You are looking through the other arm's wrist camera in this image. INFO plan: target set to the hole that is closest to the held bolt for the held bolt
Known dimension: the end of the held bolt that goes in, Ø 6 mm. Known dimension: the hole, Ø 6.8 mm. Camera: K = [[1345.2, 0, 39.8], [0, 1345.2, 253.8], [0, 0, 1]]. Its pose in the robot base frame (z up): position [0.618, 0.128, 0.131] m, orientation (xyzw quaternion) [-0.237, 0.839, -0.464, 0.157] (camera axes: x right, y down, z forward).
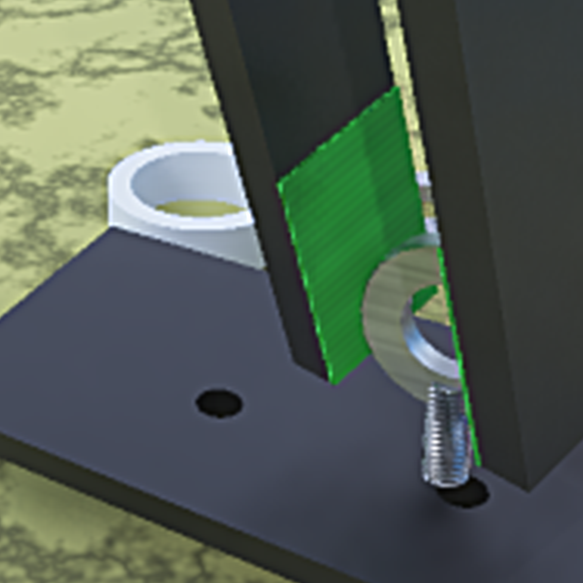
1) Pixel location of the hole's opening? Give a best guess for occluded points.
(462, 490)
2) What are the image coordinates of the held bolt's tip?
(444, 473)
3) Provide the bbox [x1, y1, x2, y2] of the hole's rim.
[435, 473, 489, 508]
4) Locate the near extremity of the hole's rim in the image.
(459, 507)
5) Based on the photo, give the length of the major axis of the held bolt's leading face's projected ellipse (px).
46
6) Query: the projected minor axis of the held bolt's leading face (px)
28
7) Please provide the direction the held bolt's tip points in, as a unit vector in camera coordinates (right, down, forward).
[0.08, 0.87, 0.49]
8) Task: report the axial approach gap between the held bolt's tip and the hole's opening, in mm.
2
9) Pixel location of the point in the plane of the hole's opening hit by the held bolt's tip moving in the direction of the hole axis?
(442, 485)
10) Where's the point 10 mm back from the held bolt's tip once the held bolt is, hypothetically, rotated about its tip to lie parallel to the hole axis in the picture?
(453, 412)
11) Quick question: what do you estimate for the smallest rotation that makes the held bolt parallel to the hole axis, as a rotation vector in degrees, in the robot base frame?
[0, -3, 0]
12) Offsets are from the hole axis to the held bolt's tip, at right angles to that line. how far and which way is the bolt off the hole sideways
2 mm left
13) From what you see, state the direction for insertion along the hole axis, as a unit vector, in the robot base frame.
[0.00, 0.00, -1.00]
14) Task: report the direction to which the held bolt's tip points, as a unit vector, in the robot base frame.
[-0.04, 0.00, -1.00]
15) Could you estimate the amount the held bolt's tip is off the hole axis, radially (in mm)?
3
